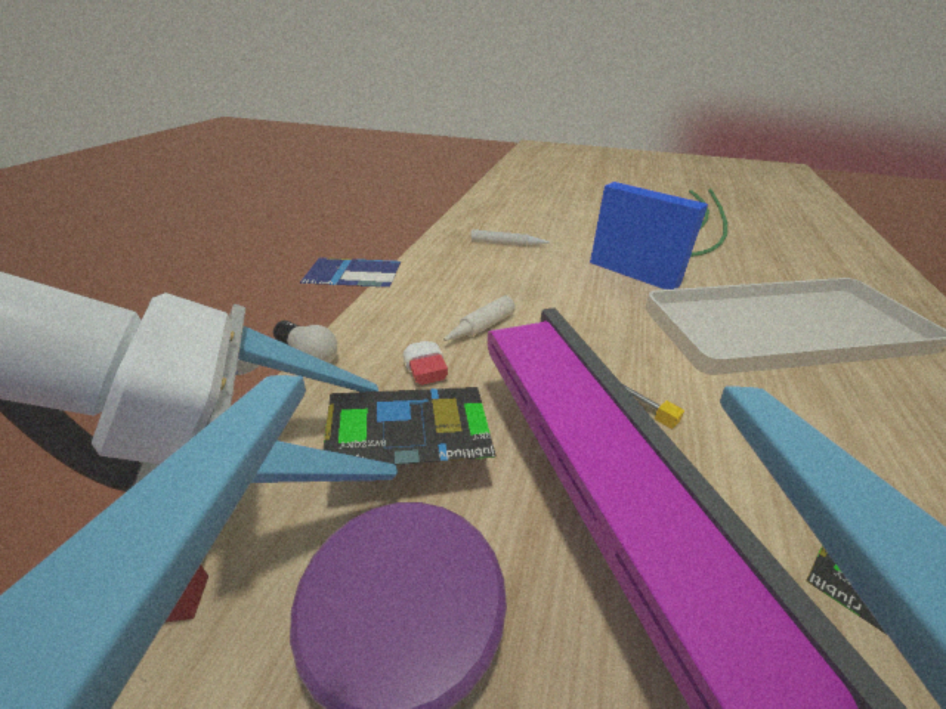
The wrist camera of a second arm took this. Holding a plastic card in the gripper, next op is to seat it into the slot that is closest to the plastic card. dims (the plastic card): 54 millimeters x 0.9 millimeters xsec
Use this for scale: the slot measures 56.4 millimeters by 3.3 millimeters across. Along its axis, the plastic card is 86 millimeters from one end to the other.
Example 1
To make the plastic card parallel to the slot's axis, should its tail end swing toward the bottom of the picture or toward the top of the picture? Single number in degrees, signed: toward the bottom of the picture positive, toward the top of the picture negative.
9

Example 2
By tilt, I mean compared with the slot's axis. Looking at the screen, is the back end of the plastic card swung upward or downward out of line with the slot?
upward

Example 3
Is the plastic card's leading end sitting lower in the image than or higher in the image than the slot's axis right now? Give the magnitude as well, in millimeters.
24 mm lower

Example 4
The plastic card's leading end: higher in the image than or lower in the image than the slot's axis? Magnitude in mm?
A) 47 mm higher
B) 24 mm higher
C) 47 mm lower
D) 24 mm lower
D

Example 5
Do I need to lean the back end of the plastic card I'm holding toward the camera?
Yes.

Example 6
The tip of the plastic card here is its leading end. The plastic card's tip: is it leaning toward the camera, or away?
toward
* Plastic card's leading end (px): [486, 419]
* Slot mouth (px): [507, 371]
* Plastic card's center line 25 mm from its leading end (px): [441, 421]
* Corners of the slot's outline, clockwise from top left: [491, 341], [527, 402], [527, 406], [491, 345]
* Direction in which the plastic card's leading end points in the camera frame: [0.98, -0.03, 0.18]

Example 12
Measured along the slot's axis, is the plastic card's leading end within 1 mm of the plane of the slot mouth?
No
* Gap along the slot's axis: 18 mm
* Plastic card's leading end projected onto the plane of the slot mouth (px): [516, 412]
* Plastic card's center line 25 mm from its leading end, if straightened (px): [443, 428]
